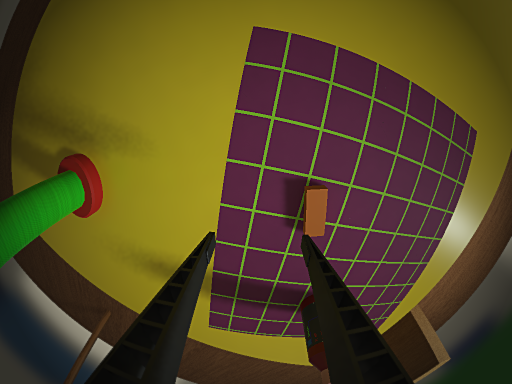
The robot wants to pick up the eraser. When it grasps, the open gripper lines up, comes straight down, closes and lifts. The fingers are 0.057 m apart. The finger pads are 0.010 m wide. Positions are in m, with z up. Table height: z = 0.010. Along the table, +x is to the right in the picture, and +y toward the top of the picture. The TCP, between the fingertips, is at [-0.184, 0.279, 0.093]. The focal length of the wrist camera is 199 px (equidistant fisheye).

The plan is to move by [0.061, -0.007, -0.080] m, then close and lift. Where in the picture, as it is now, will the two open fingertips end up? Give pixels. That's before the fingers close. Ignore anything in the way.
[290, 202] and [341, 203]

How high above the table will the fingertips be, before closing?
0.003 m

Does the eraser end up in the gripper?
Yes.

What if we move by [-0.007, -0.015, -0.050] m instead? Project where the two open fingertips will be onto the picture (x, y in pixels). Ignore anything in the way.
[220, 222] and [282, 224]

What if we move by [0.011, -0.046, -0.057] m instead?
[241, 245] and [297, 246]
